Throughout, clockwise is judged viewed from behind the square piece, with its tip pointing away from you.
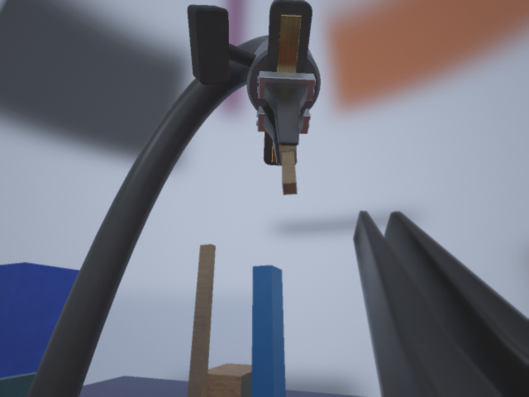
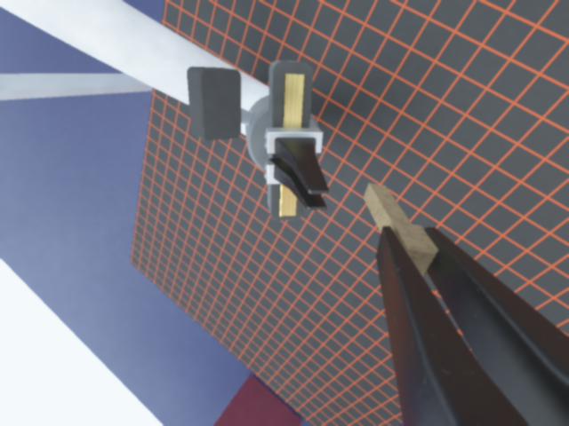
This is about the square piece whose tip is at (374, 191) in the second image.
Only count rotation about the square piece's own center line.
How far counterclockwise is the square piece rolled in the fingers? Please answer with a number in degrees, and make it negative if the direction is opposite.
-9
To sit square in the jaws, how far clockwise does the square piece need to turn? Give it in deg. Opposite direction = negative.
-9
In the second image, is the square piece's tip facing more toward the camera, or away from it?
away
